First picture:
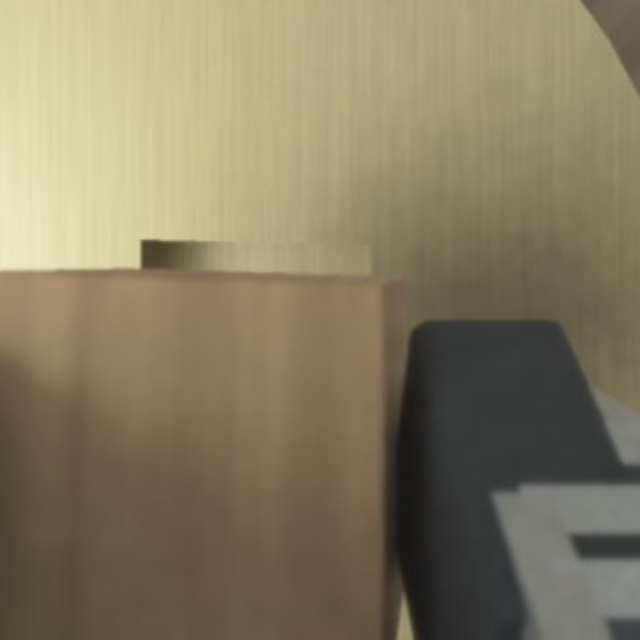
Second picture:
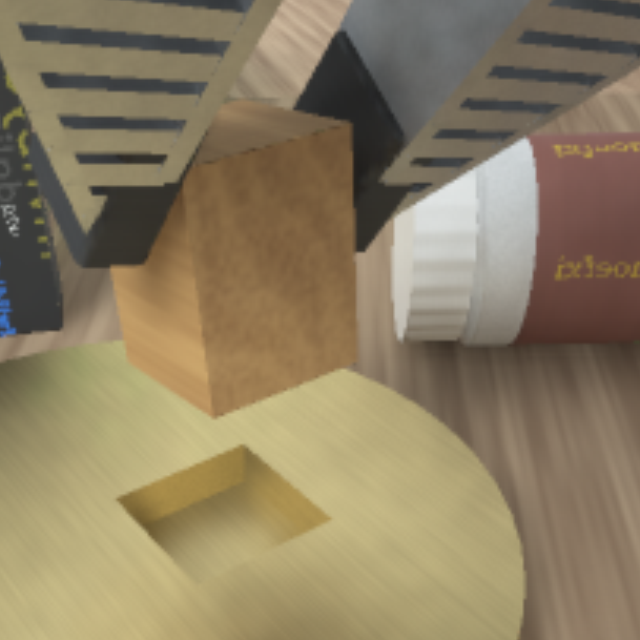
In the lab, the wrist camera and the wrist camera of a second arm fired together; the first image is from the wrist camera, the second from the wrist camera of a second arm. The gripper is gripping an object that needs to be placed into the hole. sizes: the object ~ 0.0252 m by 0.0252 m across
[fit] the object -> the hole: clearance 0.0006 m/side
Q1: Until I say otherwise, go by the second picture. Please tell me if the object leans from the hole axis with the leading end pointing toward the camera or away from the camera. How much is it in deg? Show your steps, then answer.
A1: If it were straight, the object would be seen about 59° from end-on
It's seen about 65° from end-on
Its back end leans 65 - 59 = 6° away from the camera, so its leading end points toward the camera
=> 6 deg toward

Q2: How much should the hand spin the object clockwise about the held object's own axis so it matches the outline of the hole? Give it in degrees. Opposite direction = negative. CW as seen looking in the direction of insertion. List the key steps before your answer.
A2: Across its leading end, its midline runs from [168, 390] to [307, 337]
Matched to the hole, that would run from [168, 390] to [307, 337]
So it's rolled about 0°
=> 0

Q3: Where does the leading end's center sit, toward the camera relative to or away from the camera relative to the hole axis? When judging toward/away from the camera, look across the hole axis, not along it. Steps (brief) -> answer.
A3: The second picture: leading end at [240, 363], hole at [221, 508]
The first picture: leading end at [260, 416], hole at [253, 359]
Let g be the gap along the axis, d the offset away from the second picture's camera, and s the offset to the right in the second picture
s ≈ 4.3 mm
In the second picture it looks 21.7 mm out along the axis: 0.78 g + 0.63 d - 0.01 s = 21.7
In the first picture it looks 3.2 mm out along the axis: 0.28 g - 0.95 d - 0.16 s = 3.2
Solving: g = 25.2 mm, d = 3.3 mm
=> Away

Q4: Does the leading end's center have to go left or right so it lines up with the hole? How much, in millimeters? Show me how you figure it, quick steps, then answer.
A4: Leading end at [240, 363], hole at [221, 508]
Gap along the axis ≈ 25.4 mm
Pushed straight in, it lands at [246, 495]
Its miss has a component of 25.6 px right
Scale that way ≈ 5.94 px/mm
Offset = 25.6 / 5.94 = 4.3 mm
=> 4.3 mm left

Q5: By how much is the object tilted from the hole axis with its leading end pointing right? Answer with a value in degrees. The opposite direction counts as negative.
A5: 3

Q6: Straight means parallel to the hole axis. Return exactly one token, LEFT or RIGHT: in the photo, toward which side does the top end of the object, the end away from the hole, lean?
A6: LEFT
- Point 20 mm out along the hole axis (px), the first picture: [213, 403]
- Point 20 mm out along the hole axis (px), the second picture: [214, 407]
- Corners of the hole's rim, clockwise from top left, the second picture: [114, 498], [243, 443], [332, 519], [196, 585]
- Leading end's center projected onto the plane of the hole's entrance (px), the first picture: [300, 356]
